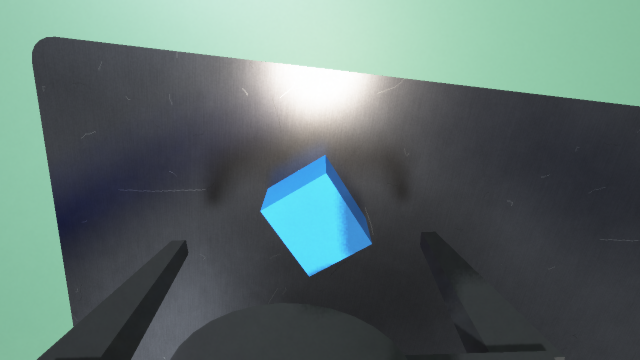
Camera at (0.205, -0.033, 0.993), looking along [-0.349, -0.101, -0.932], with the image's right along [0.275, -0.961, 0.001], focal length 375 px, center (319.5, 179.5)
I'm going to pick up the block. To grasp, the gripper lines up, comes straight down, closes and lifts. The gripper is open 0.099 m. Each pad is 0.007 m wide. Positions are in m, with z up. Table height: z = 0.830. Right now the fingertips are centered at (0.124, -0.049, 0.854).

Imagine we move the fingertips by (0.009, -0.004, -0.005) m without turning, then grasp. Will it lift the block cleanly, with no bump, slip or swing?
Yes
